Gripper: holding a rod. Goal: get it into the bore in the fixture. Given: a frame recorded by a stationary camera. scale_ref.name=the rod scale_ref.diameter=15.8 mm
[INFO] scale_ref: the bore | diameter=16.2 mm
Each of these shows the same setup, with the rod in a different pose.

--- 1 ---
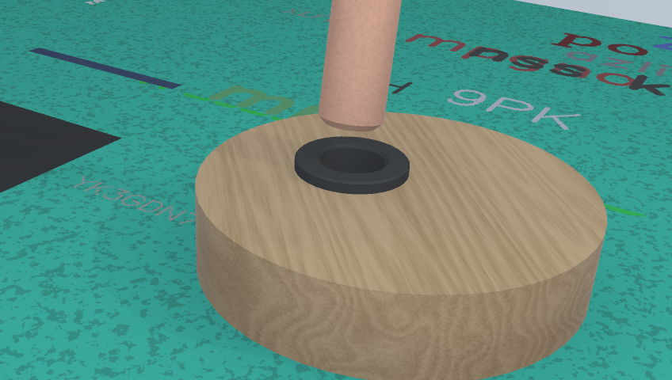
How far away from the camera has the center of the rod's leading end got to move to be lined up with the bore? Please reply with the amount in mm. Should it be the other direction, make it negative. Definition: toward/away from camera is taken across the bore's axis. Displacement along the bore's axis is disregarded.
-1.8

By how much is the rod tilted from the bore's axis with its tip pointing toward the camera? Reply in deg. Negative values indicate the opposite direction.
9
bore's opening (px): (352, 157)

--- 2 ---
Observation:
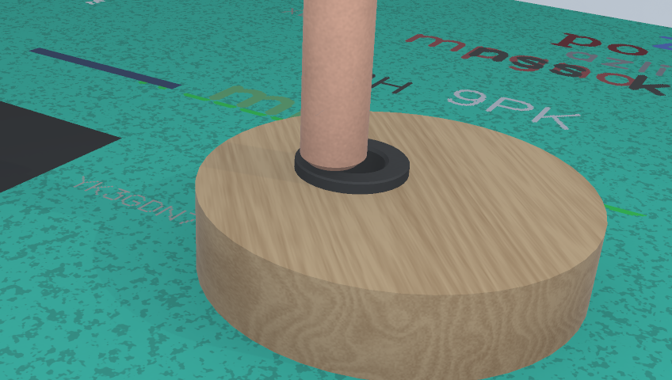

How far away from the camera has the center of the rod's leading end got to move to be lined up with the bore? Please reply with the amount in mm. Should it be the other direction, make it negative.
3.9

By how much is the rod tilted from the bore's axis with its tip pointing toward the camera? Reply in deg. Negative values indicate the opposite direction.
-3
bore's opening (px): (352, 157)

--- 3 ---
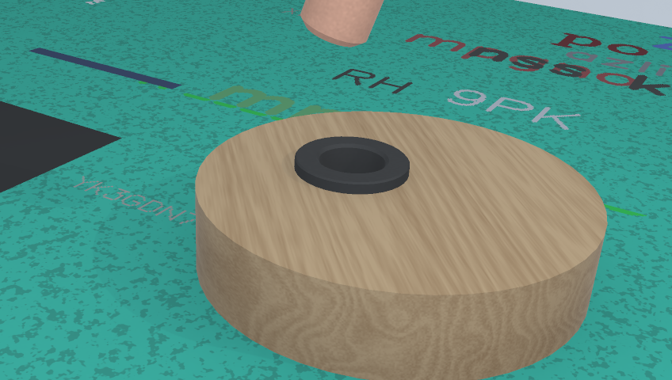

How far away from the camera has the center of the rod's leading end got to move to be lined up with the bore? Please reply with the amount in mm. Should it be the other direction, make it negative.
3.2

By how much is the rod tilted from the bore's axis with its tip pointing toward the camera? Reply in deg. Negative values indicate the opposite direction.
-3
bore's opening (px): (352, 157)

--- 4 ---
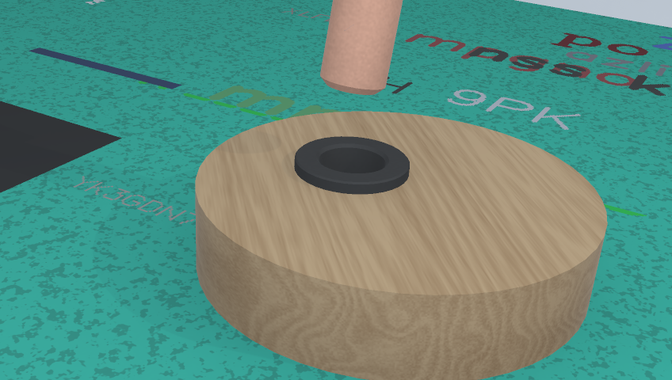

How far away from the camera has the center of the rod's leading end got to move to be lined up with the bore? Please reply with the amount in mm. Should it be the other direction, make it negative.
-4.4

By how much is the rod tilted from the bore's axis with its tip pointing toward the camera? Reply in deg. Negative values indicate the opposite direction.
7
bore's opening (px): (352, 157)

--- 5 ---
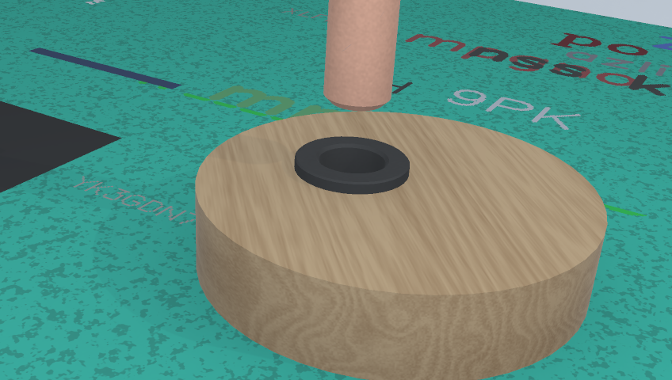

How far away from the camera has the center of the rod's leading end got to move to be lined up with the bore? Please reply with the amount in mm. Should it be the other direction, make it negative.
0.0

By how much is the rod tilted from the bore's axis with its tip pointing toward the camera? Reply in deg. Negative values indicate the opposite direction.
0
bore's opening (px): (352, 157)

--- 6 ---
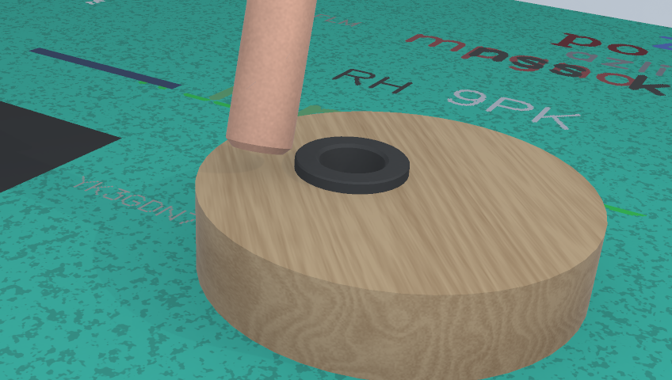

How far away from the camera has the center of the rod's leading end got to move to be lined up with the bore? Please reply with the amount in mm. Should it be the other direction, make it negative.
3.1

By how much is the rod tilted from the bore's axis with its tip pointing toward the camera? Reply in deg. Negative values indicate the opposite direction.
18
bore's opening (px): (352, 157)

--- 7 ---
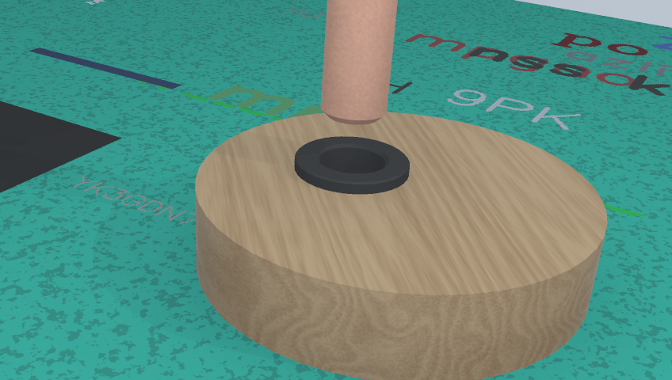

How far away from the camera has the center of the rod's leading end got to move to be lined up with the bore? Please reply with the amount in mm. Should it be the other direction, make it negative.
-2.5

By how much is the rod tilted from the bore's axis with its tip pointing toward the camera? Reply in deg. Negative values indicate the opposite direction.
2
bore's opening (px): (352, 157)

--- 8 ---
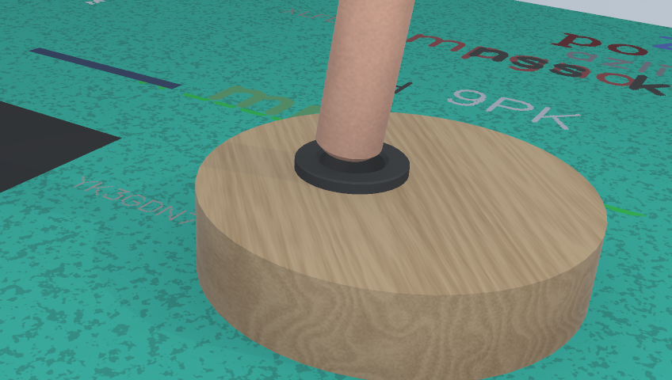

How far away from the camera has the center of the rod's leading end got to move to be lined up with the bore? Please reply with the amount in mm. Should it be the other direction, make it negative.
4.3

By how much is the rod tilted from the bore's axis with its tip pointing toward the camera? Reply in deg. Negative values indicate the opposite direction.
-6
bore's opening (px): (352, 157)
